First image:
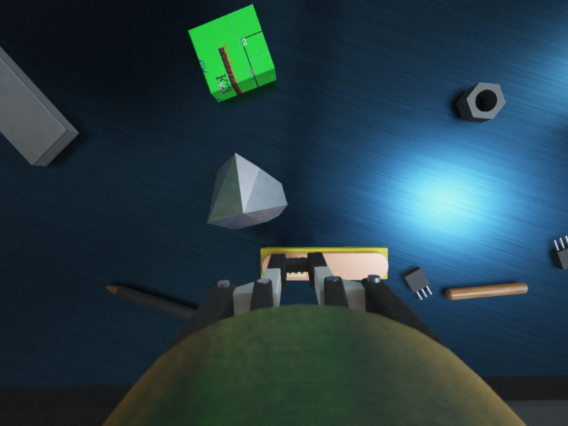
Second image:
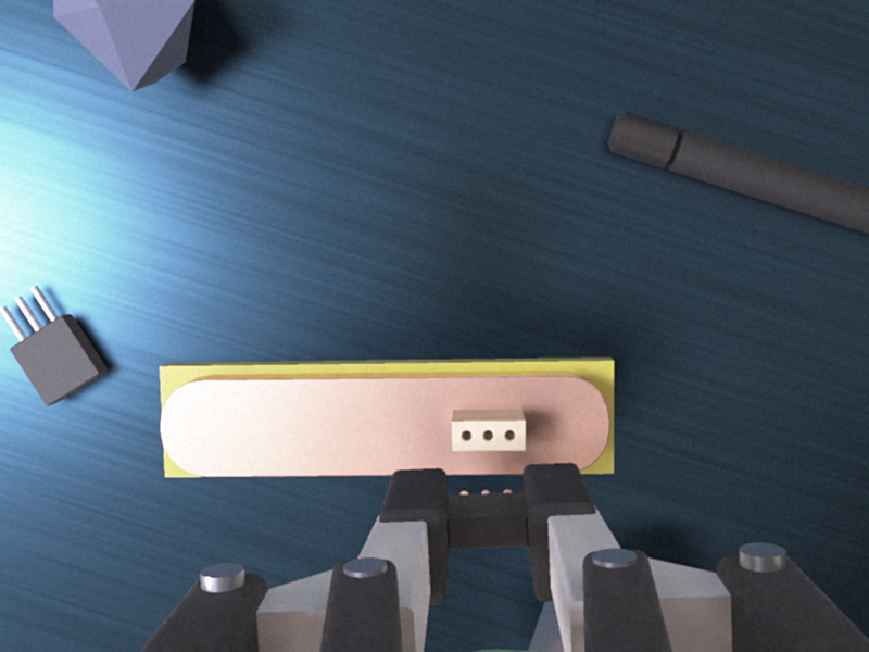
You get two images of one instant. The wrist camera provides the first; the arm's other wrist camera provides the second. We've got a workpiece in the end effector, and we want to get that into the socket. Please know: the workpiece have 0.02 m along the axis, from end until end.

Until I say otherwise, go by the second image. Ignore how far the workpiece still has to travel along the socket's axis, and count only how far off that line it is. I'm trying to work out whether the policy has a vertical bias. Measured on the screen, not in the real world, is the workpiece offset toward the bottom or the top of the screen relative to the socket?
Bottom
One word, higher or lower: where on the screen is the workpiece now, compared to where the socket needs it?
lower
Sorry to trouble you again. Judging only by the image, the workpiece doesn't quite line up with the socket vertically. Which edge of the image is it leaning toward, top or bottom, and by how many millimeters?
Bottom, 9.3 mm
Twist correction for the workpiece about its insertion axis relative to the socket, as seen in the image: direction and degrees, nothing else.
clockwise 2°
